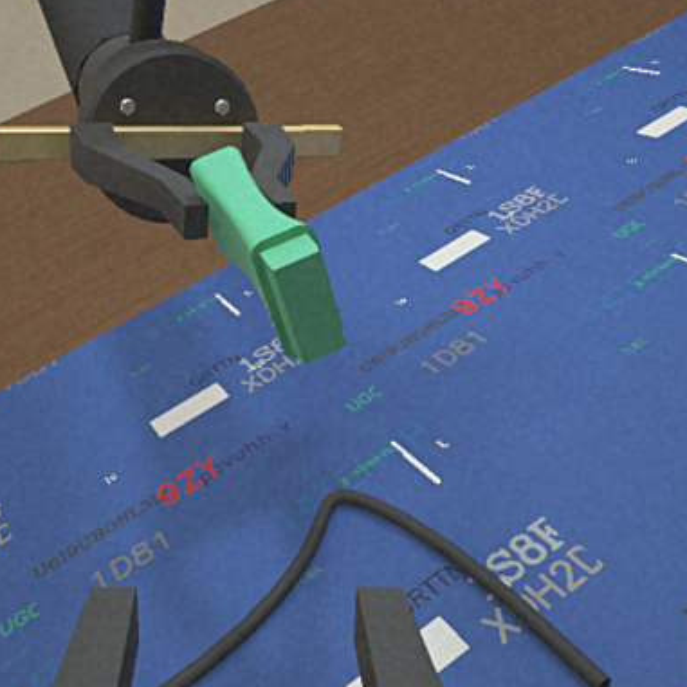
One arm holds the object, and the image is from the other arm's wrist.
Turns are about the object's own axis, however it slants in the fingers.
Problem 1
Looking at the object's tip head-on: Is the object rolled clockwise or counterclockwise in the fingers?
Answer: counterclockwise

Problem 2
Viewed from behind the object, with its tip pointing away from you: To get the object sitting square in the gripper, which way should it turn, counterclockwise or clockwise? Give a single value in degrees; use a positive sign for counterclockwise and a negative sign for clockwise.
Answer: 22
